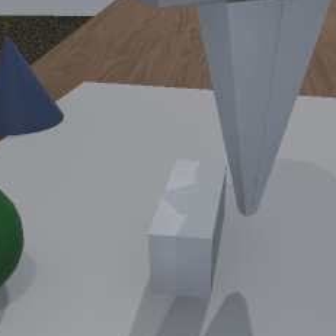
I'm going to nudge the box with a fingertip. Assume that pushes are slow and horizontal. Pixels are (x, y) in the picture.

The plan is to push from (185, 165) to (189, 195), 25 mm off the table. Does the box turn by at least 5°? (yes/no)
no
